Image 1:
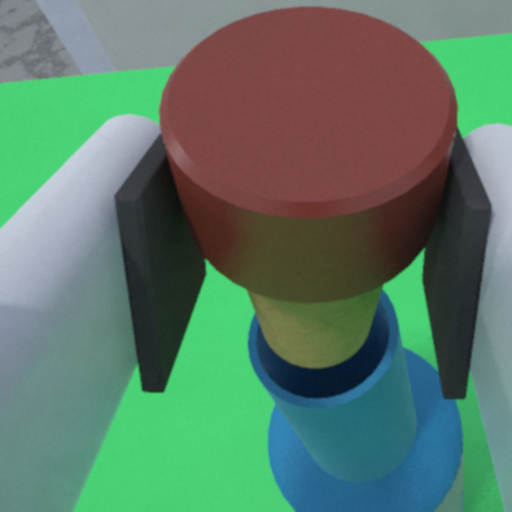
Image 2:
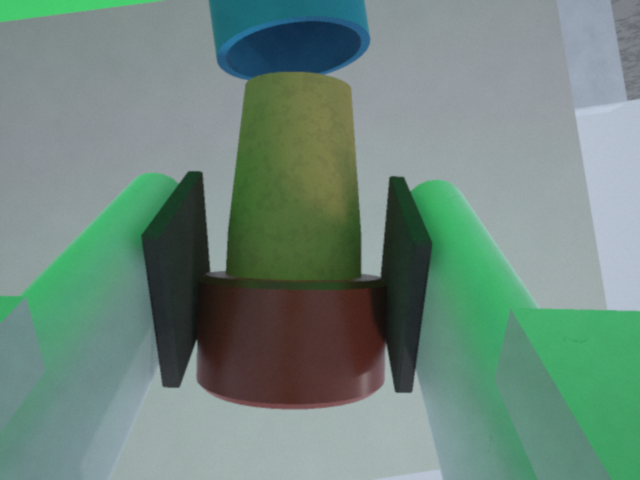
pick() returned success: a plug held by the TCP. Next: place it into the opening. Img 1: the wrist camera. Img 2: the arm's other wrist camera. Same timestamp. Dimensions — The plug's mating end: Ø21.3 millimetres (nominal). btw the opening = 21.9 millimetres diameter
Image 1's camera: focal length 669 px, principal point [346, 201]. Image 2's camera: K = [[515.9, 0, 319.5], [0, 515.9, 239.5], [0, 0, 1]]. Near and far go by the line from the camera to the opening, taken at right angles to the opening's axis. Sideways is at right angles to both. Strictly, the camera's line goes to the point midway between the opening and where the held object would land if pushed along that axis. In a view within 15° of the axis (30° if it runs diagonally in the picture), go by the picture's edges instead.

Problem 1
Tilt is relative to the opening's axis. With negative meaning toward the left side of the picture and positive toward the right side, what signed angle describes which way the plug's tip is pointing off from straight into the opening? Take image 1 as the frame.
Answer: -10°

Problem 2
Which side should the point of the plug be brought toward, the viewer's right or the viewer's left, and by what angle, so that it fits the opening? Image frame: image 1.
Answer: The viewer's right, 10°

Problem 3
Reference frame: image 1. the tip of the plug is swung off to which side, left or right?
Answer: left
